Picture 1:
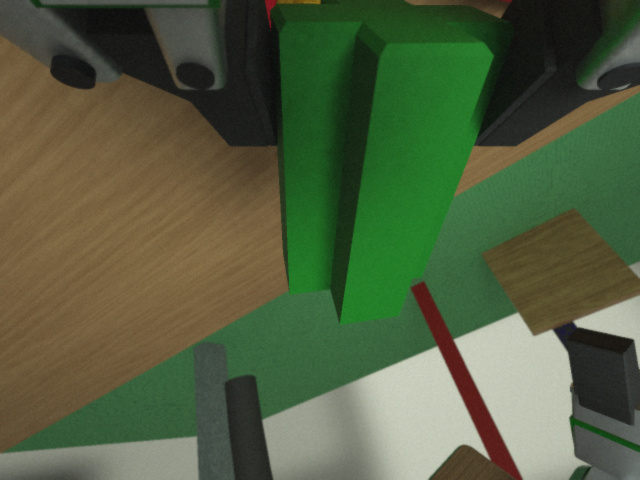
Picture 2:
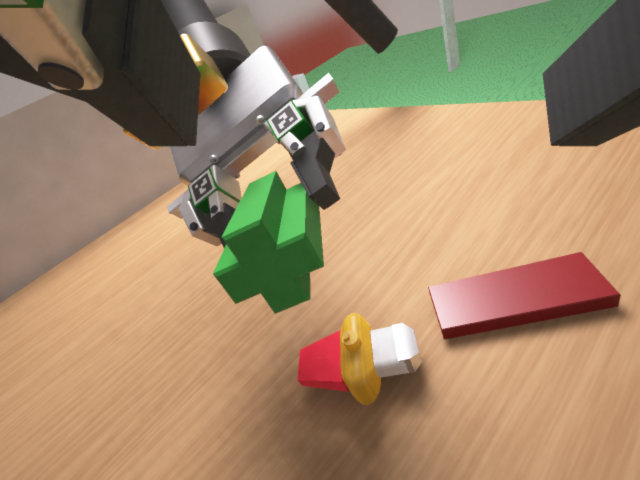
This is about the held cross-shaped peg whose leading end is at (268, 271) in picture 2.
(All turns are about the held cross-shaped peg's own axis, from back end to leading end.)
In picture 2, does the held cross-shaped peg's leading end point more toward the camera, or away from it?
Toward
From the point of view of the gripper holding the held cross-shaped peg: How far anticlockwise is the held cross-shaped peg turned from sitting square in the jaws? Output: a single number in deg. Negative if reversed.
11
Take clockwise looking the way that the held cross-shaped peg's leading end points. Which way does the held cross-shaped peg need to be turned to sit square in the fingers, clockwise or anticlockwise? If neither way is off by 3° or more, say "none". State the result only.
Clockwise
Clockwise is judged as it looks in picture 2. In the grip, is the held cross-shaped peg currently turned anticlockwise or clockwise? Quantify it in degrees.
Clockwise, 11°
